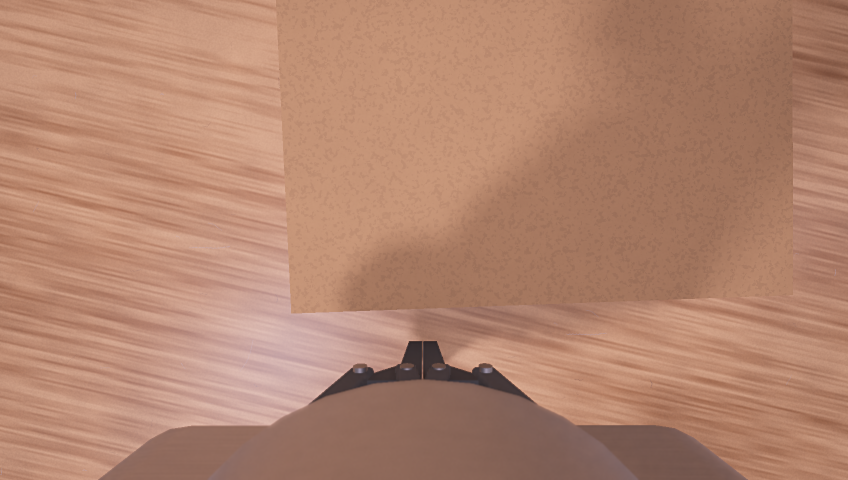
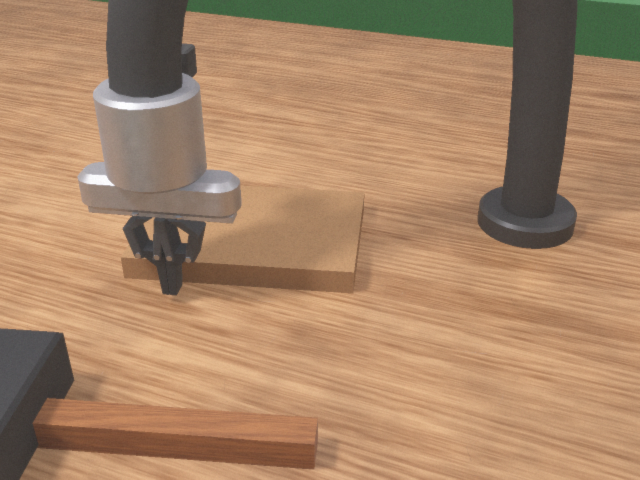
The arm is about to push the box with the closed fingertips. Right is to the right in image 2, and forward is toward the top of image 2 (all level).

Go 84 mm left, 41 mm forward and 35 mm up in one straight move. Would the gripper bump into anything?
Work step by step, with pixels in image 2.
Path of the gripper's tip: (172, 289) to (76, 226)
Height above the table: 10 mm to 44 mm
Nothing is in the way.
Answer: No
